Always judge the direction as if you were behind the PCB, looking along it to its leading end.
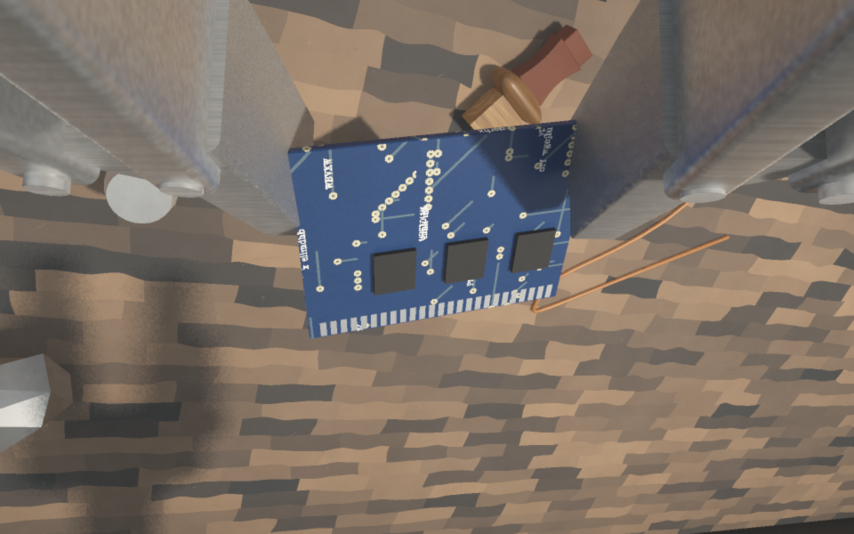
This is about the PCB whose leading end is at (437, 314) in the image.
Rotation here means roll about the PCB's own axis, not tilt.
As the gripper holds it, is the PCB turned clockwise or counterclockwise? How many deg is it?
Counterclockwise, 17°
